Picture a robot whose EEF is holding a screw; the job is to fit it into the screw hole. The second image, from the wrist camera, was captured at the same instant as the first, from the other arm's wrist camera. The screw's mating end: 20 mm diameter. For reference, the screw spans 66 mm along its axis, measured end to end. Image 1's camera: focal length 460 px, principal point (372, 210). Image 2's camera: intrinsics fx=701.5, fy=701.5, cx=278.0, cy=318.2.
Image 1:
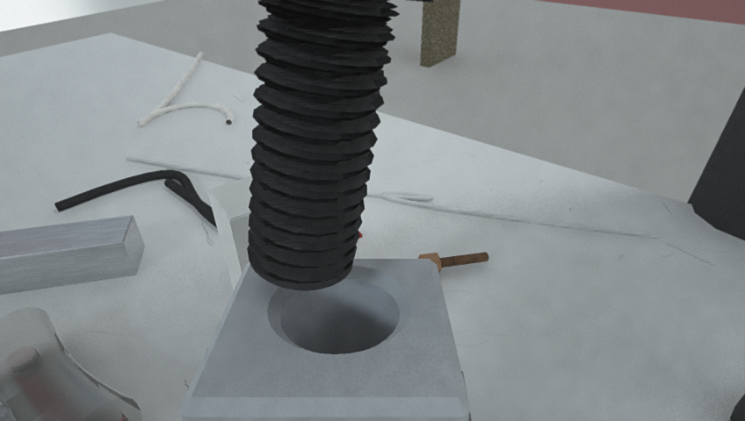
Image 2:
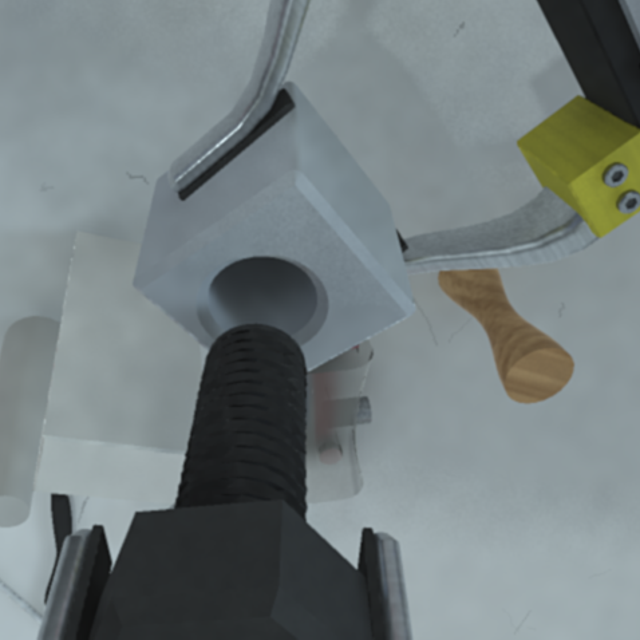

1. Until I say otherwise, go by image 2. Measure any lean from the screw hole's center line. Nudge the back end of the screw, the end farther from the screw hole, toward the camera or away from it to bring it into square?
Away from it
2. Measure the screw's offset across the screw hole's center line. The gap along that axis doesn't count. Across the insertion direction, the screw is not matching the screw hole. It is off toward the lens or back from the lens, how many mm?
Back from the lens, 10.5 mm.
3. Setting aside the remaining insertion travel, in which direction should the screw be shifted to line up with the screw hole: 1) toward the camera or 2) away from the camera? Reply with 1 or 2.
1
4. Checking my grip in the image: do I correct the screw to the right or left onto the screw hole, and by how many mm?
Right, 1.1 mm
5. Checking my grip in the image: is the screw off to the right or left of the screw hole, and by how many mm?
Left, 1.1 mm
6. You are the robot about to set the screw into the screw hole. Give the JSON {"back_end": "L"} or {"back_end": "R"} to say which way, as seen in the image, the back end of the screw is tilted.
{"back_end": "L"}
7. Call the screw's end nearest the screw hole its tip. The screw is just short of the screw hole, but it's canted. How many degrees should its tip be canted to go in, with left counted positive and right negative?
+3°
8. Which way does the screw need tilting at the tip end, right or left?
Left
